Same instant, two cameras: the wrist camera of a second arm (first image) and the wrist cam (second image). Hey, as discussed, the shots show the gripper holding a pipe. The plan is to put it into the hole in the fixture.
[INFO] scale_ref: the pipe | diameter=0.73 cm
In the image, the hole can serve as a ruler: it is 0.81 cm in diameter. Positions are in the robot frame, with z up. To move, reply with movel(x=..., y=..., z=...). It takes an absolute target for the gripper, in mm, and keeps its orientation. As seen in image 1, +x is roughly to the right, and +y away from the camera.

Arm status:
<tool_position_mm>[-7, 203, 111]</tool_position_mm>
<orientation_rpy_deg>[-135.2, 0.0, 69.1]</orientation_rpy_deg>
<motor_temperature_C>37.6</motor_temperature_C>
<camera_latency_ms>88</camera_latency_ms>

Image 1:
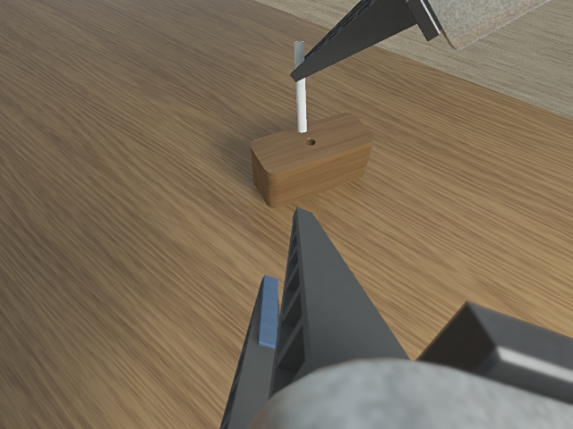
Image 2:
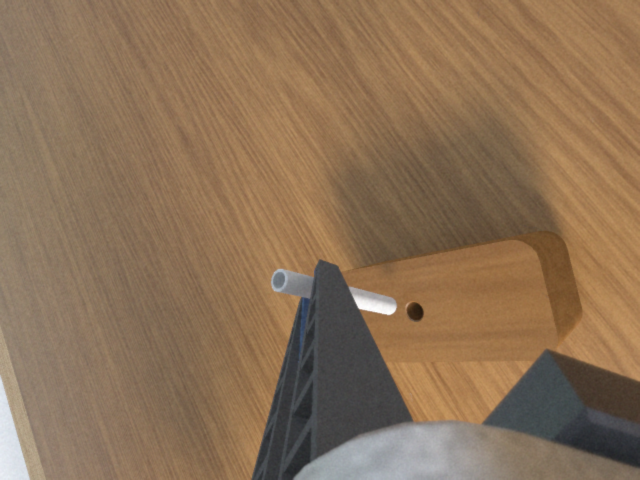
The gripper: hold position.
movel(x=-7, y=203, z=111)
